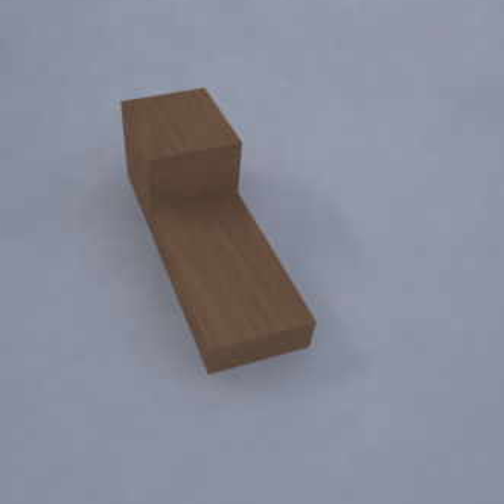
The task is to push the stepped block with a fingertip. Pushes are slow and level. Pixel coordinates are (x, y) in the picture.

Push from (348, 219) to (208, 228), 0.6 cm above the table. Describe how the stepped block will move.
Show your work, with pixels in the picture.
In the picture, it goes mostly left.
The center of mass is at (194, 200). Projected to the push's height, it's at (194, 217).
The push's line passes below the center of mass.
Pushing left, below the center of mass, turns it clockwise.
Answer: It slides, and turns clockwise by about 20° (seen from above).
